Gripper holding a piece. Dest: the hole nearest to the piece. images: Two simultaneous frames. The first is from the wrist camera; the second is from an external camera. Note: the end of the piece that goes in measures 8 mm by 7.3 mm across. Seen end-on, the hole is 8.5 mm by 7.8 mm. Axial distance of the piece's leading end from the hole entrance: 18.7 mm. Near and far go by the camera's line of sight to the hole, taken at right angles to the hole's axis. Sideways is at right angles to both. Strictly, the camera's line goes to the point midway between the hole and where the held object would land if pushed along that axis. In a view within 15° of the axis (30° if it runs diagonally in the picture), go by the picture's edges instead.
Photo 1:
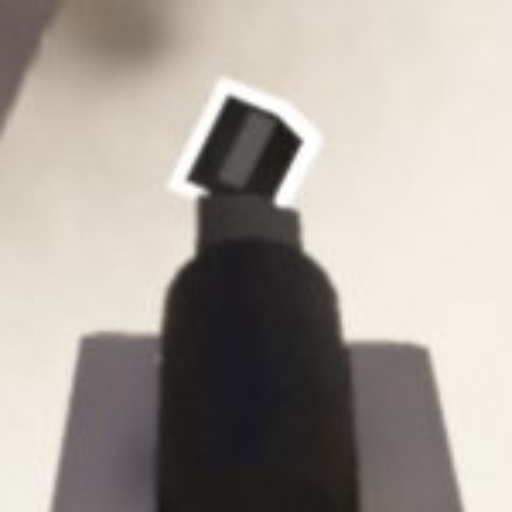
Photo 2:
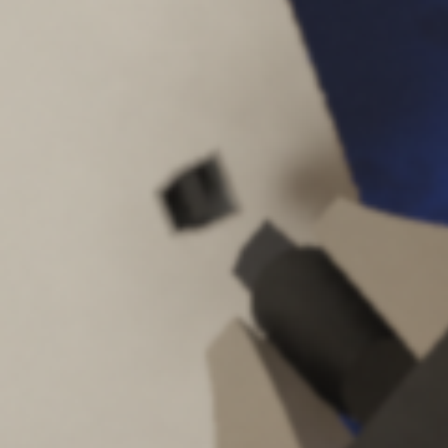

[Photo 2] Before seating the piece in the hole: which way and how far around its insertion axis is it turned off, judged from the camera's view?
counterclockwise 24°

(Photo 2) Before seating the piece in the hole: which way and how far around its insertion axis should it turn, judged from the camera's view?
clockwise 24°
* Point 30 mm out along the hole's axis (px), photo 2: [279, 318]
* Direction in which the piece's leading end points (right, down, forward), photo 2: [-0.45, -0.19, 0.87]

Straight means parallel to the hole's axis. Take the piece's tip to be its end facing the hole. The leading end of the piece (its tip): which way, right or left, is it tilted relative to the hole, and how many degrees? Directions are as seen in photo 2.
Left, 5°

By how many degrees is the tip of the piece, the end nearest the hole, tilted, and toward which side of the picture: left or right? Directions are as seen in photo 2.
5° to the left
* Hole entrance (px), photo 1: [248, 154]
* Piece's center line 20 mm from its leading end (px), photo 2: [335, 330]
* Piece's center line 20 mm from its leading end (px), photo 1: [253, 403]

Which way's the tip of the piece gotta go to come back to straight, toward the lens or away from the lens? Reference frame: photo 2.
Toward
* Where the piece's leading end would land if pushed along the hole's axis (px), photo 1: [219, 139]
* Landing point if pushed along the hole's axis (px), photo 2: [216, 189]
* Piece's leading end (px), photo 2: [267, 261]
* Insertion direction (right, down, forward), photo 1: [-0.08, -0.29, 0.95]
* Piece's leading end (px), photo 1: [246, 243]

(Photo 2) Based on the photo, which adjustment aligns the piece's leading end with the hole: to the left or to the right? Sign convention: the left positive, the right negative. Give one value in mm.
+2.5

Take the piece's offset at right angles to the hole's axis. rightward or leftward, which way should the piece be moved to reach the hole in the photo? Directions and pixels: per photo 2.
leftward
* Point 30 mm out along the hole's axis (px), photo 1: [300, 337]
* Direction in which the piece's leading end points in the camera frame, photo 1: [0.02, -0.34, 0.94]
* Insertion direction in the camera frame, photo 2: [-0.42, -0.29, 0.86]
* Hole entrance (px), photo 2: [196, 197]

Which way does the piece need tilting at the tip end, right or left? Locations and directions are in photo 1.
Left

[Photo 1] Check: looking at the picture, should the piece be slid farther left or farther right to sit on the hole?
Farther right
